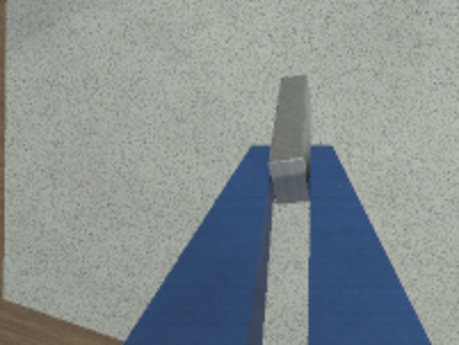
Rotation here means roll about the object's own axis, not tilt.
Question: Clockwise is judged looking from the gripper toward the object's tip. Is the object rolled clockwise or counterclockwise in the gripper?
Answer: counterclockwise
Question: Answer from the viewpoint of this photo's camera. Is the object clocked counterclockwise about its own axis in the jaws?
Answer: yes
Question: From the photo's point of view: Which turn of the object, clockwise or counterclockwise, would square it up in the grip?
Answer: clockwise
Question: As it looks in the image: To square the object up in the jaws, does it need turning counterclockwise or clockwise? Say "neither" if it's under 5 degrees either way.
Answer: clockwise
